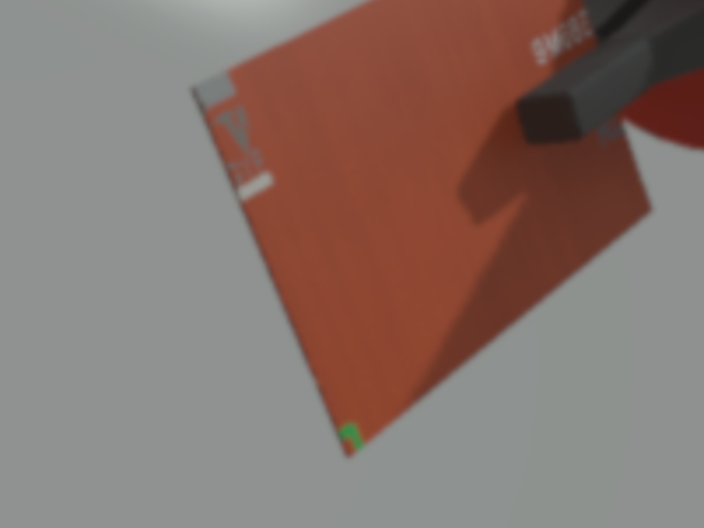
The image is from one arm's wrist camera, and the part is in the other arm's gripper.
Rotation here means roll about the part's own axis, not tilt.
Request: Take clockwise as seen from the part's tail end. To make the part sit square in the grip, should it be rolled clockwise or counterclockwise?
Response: Counterclockwise

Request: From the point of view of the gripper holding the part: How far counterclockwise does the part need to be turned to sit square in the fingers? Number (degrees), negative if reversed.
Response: +7
